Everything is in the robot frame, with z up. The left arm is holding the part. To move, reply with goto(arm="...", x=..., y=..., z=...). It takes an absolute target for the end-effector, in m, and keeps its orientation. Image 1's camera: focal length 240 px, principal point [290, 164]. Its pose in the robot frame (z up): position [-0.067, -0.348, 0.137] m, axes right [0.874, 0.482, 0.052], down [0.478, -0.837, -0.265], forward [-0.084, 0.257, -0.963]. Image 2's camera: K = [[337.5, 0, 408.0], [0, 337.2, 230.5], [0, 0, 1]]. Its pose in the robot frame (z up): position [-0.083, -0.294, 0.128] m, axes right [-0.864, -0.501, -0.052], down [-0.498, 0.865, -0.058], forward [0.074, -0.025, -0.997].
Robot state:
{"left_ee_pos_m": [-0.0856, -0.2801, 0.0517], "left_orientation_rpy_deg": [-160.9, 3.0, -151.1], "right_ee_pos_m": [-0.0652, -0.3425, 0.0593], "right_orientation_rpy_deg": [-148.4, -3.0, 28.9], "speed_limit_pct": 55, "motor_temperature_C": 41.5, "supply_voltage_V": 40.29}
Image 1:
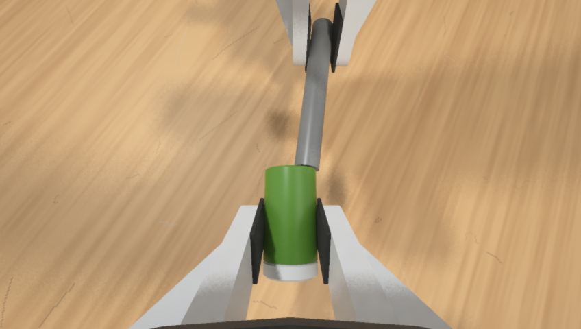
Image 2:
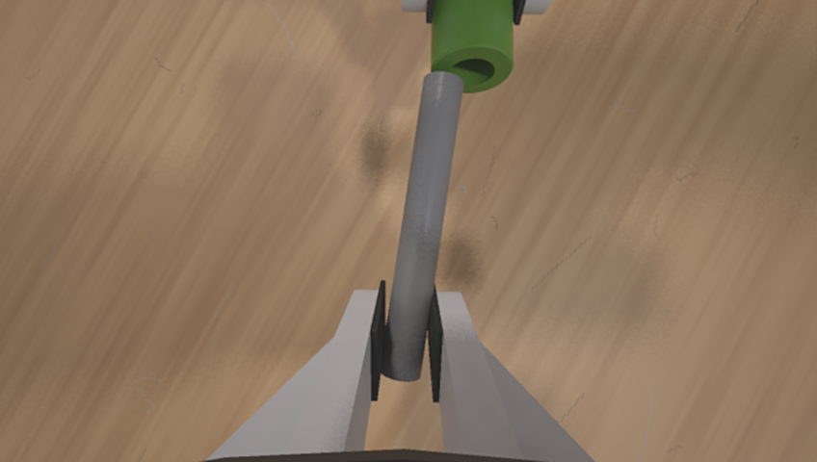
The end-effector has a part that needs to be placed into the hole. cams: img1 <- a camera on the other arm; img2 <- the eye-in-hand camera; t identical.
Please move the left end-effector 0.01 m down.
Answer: goto(arm="left", x=-0.0856, y=-0.2801, z=0.0417)
